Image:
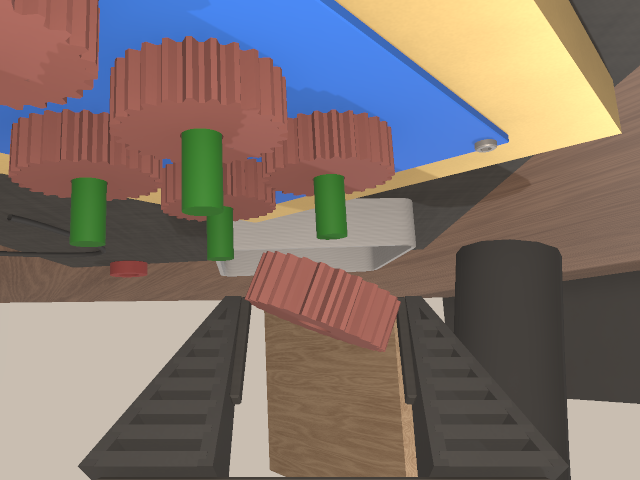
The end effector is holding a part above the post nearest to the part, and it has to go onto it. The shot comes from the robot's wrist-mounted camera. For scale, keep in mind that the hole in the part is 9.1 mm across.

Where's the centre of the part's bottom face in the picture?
[330, 280]
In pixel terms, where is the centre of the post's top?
[332, 236]
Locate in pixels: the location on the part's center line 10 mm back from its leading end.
[317, 317]
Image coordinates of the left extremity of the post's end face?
[316, 237]
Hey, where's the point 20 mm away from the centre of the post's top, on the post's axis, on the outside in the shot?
[336, 310]
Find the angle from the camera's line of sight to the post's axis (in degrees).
79.1
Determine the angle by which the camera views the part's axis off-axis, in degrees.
80.5
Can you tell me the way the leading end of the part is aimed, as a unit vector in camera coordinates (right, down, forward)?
[0.34, -0.91, 0.23]
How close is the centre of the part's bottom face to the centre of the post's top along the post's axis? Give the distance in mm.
13 mm
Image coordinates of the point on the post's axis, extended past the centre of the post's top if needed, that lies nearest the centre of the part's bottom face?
[334, 283]
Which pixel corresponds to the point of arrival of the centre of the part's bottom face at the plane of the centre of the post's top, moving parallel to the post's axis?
[328, 230]
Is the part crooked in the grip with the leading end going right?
Yes
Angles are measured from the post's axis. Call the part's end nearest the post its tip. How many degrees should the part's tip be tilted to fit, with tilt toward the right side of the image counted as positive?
-23.1°
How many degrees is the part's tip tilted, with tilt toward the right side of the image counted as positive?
23.1°
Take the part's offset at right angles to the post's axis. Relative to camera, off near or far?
Near
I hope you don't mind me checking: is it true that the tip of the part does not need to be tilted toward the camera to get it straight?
No
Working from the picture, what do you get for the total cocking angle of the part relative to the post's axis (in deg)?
23.4
